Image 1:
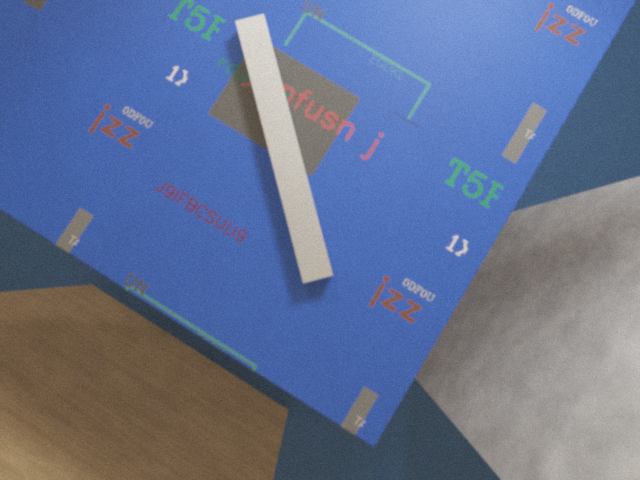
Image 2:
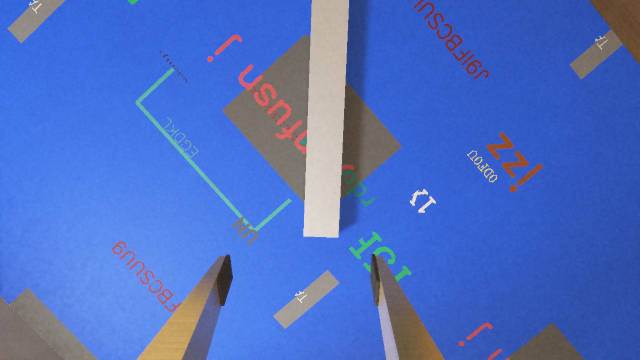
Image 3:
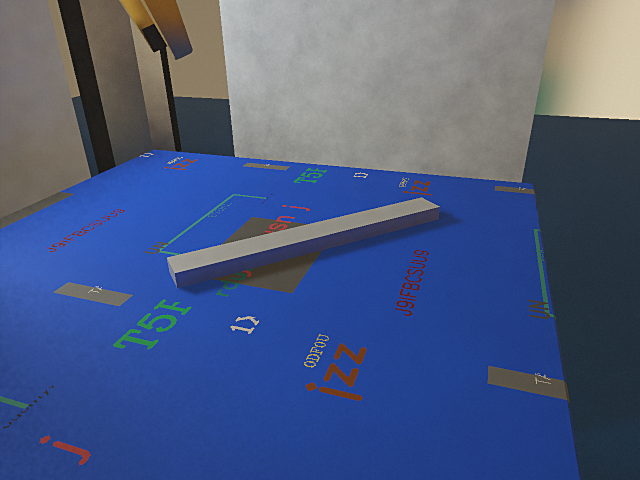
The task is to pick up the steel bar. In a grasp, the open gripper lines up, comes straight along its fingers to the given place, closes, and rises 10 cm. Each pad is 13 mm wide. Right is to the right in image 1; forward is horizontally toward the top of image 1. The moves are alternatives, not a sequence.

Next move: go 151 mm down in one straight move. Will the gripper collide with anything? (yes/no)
no

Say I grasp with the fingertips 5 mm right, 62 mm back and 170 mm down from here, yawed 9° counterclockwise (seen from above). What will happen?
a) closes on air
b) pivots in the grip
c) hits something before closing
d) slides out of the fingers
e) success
b

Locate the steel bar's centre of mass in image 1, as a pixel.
[283, 147]

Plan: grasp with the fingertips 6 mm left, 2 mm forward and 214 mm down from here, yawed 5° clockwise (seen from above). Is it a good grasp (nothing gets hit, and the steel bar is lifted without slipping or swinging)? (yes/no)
no

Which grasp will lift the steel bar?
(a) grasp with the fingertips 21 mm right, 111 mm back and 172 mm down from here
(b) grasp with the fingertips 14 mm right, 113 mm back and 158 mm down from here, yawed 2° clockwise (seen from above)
(a)

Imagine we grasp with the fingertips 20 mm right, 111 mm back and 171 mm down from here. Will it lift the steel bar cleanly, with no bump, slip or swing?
Yes
